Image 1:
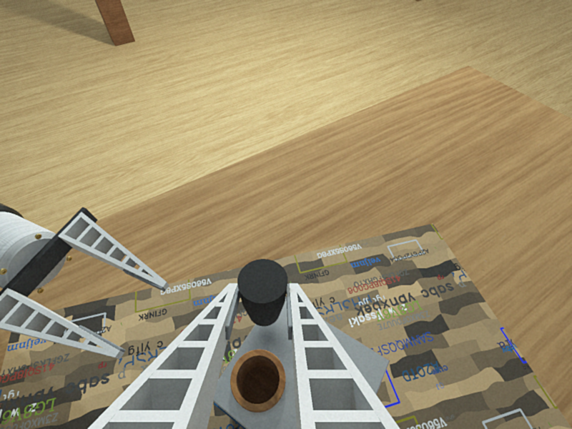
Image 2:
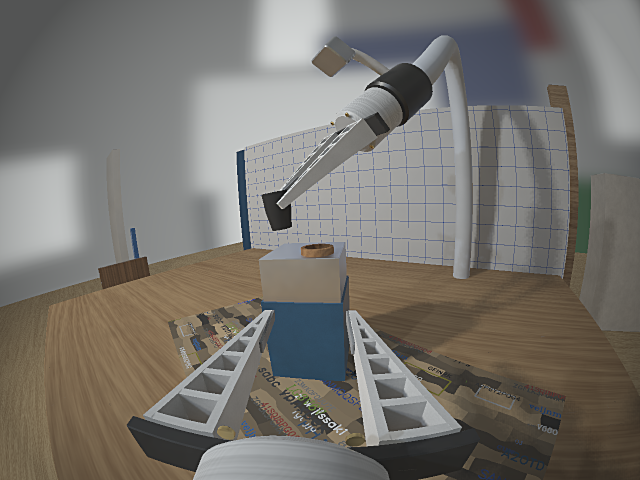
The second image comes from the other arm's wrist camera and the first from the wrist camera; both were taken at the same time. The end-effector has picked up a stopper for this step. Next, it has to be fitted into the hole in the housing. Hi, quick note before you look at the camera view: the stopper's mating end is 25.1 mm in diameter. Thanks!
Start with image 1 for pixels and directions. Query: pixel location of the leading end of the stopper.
(264,310)
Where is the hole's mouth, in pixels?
(257,378)
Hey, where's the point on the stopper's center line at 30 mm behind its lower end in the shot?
(262,285)
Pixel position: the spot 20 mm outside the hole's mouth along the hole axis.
(255,372)
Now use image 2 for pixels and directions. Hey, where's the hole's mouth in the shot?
(317,246)
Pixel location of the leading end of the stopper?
(282,228)
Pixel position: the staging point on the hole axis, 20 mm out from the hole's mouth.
(315,226)
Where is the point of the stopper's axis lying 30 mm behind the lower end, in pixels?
(276,197)
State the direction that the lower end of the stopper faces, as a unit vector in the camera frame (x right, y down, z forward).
[0.17, 0.96, 0.24]
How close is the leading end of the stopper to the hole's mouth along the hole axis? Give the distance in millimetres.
21 mm
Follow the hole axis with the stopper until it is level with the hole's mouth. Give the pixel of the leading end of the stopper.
(283,250)
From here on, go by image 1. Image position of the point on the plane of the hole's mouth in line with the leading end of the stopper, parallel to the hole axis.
(265,321)
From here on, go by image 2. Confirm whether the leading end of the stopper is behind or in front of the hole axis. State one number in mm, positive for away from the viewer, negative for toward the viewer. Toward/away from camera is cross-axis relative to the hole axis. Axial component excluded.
-7
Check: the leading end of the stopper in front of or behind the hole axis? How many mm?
in front, 7 mm
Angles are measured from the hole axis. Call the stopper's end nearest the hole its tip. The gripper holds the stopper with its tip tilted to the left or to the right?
The tip is tilted to the right.
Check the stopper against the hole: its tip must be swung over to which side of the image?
Left
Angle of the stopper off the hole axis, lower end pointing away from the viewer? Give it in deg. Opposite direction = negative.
2
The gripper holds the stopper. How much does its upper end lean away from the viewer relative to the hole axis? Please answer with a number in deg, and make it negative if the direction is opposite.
-2
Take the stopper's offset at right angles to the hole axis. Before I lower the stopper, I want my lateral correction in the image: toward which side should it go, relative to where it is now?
The right.
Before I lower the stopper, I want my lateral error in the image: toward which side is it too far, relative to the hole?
The left.
